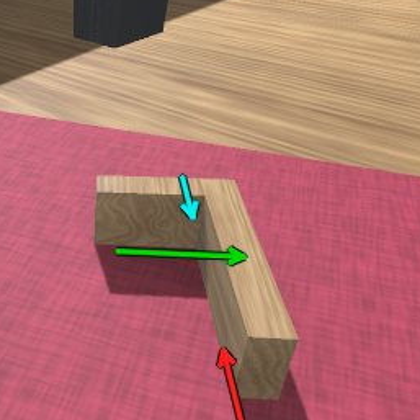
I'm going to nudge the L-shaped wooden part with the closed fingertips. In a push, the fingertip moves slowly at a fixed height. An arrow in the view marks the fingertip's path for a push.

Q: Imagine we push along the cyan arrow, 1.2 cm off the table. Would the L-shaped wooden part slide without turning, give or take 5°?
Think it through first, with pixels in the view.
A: The push goes from (182, 177) to (192, 217).
In the view, it goes mostly down.
The center of mass is at (202, 251).
The push's line passes through the center of mass.
Pushing down, through the center of mass, slides it with almost no turn.
Answer: Yes
